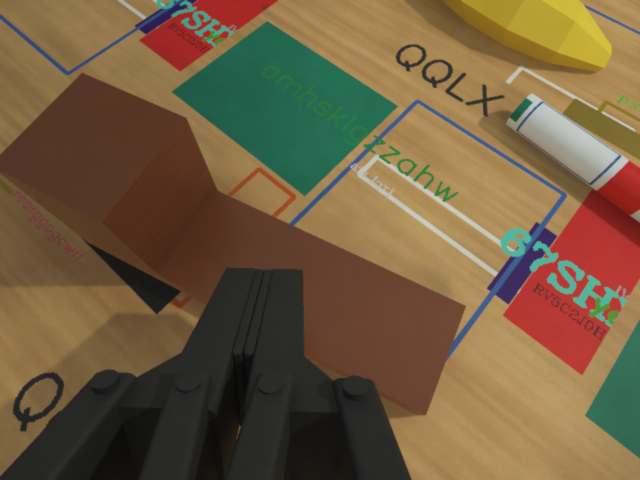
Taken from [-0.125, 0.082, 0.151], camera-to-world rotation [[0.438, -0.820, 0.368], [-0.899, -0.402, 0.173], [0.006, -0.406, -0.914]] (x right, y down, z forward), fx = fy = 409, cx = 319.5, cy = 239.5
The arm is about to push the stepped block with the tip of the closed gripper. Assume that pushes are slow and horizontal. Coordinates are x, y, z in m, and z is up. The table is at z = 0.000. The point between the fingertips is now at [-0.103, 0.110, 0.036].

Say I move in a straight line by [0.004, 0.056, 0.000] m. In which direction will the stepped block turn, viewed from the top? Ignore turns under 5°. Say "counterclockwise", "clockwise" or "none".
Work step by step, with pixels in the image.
The push goes from [266, 302] to [115, 216].
In the image, it goes mostly left.
The center of mass is at [195, 227]. Projected to the push's height, it's at [182, 205].
The push's line passes below the center of mass.
Pushing left, below the center of mass, turns it clockwise.
Answer: clockwise
